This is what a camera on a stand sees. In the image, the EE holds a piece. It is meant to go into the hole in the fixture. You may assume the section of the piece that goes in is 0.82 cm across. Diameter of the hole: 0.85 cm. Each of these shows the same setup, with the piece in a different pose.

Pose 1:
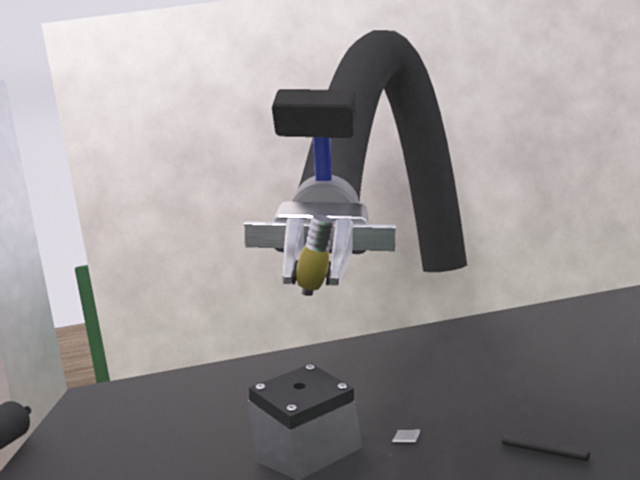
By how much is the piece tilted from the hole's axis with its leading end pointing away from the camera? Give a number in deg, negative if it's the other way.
1.2

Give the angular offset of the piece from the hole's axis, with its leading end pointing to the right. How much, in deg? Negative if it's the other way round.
-11.5
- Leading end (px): (306, 293)
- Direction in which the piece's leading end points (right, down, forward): [-0.21, 0.93, 0.31]

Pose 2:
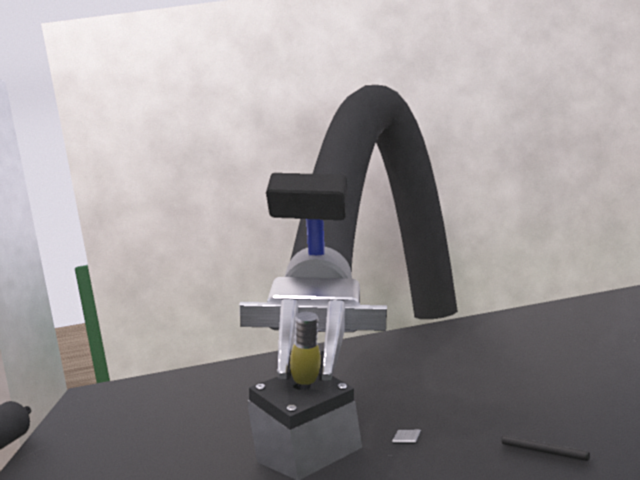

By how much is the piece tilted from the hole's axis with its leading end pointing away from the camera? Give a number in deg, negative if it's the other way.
1.7

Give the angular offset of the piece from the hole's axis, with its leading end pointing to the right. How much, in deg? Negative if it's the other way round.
-1.7

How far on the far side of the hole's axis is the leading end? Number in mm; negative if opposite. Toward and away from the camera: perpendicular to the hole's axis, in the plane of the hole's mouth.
-4.7
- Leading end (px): (304, 386)
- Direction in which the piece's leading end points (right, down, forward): [-0.04, 0.94, 0.33]

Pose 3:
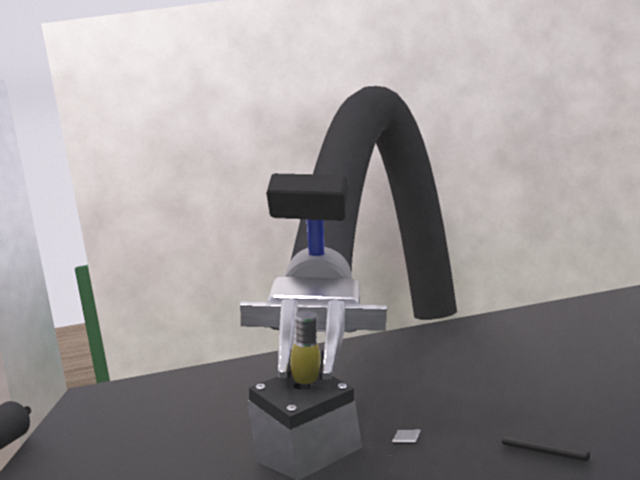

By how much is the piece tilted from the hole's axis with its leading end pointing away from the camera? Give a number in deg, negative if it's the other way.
-2.2

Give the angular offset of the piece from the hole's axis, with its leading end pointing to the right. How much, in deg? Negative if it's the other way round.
-0.8

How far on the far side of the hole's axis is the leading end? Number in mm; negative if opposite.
-2.5
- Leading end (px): (305, 386)
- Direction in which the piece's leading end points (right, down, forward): [-0.02, 0.97, 0.26]

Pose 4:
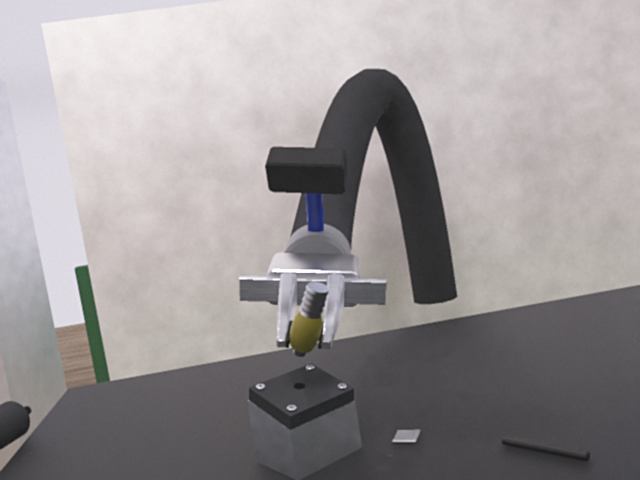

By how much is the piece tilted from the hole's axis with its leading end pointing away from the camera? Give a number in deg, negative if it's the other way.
6.7

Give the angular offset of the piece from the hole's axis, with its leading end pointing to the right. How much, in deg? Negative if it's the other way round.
-13.5

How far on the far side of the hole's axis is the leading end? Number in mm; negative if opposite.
1.8
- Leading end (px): (299, 353)
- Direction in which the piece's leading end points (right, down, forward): [-0.24, 0.89, 0.39]

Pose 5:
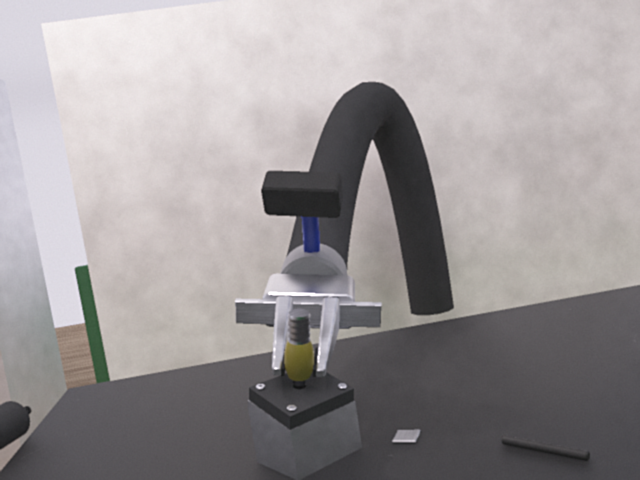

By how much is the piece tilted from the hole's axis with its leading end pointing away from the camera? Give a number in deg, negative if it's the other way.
0.0

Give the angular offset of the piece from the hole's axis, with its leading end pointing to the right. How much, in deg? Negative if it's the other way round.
0.2

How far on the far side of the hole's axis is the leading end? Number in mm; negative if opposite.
0.0
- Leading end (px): (299, 383)
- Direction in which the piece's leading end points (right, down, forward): [0.00, 0.95, 0.30]

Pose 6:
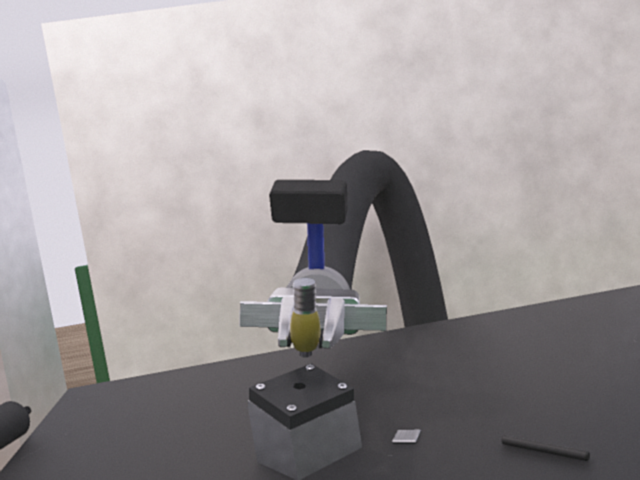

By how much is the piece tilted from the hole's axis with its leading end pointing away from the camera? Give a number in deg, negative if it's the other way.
-0.1

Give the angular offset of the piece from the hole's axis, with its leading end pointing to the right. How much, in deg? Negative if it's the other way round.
1.1

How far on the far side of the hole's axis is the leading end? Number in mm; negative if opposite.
-2.4
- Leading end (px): (305, 354)
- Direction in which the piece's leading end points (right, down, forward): [0.01, 0.96, 0.30]

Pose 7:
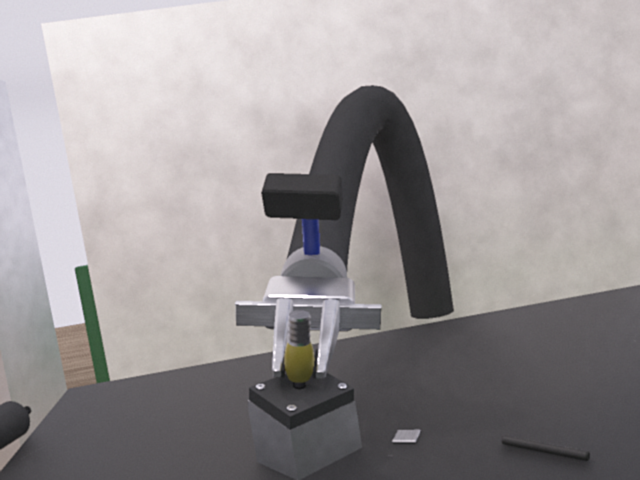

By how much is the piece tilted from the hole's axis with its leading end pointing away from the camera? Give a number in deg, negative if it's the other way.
0.0

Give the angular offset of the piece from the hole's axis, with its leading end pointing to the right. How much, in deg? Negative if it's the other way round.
0.0

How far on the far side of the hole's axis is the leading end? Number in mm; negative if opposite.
0.0
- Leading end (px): (299, 384)
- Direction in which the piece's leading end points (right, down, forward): [-0.01, 0.95, 0.30]
